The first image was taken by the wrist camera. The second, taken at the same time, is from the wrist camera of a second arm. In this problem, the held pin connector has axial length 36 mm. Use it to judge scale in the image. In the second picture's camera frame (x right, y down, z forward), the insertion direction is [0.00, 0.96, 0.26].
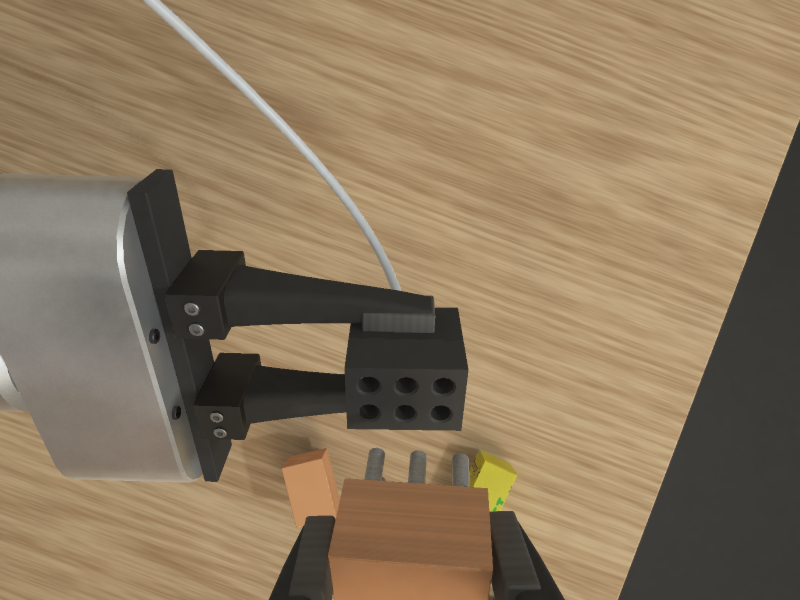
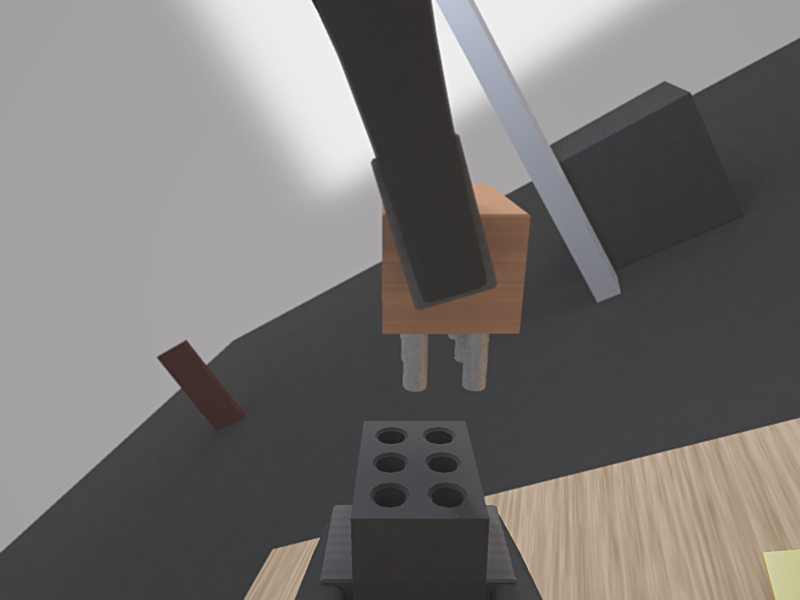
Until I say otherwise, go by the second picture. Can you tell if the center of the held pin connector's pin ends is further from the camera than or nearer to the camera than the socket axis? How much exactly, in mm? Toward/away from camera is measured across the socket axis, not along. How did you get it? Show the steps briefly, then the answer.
The second picture: leading end at (438, 358), socket at (416, 462)
The first picture: leading end at (418, 469), socket at (405, 400)
Let g be the gap along the axis, d the offset away from the second picture's camera, and s the offset to the right in the second picture
s ≈ 4.6 mm
In the second picture it looks 22.3 mm out along the axis: 0.84 g + 0.54 d - 0.01 s = 22.3
In the first picture it looks 3.5 mm across the axis (right is positive): 1.0 d - 0.09 s = 3.5
Solving: g = 24.1 mm, d = 3.9 mm
=> further, 3.9 mm

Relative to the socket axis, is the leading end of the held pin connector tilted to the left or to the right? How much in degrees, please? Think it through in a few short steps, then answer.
Leading end at (438, 358)
10 mm back along its center line: (440, 317)
If it were straight, that would be at (439, 316)
The difference has a component of 0.5 px to the right
At about 4.58 px/mm, that's 0.5 / 4.58 = 0.1 mm
Its tail end leans asin(0.1 / 10) = 1° that way, so its leading end points to the left
=> left, 1°

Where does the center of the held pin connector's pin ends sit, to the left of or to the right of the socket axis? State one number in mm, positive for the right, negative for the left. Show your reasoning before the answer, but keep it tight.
Leading end at (438, 358), socket at (416, 462)
Gap along the axis ≈ 24.0 mm
Pushed straight in, it lands at (436, 453)
Its miss has a component of 19.6 px to the right
Scale that way ≈ 4.29 px/mm
Offset = 19.6 / 4.29 = 4.6 mm
=> 4.6

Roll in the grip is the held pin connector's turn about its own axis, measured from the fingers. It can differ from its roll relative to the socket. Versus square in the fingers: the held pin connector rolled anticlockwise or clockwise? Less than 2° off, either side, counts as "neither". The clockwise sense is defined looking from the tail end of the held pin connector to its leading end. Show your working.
Across its leading end, its midline runs from (404, 358) to (472, 358)
Square in the fingers, that would run from (404, 358) to (472, 358)
So it's rolled about 0°
=> neither

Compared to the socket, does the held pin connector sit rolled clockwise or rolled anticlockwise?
anticlockwise

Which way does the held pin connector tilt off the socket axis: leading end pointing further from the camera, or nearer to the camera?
further
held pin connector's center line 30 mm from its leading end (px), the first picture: (411, 568)
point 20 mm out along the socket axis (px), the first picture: (406, 447)
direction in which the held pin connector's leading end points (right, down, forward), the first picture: [0.09, -0.54, 0.84]
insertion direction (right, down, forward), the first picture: [0.00, -0.54, 0.84]
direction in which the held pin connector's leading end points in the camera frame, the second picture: [-0.01, 0.94, 0.35]
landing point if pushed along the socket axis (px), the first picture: (416, 411)

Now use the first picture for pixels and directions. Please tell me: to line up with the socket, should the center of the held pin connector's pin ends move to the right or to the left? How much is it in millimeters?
left, 3.4 mm

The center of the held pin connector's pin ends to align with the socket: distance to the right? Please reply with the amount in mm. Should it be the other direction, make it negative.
-3.4
